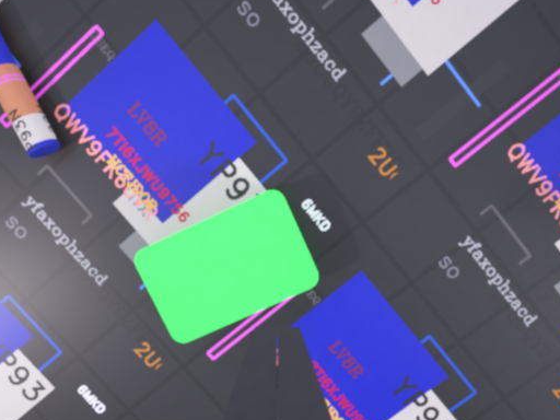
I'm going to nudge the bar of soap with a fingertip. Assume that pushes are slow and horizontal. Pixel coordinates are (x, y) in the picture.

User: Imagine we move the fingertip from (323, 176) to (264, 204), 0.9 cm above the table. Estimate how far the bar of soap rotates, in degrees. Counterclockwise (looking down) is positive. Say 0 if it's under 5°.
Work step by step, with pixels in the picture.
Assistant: In the picture, it goes mostly left.
The center of mass is at (229, 264).
The push's line passes above the center of mass.
Pushing left, above the center of mass, turns it counterclockwise.
Answer: 9
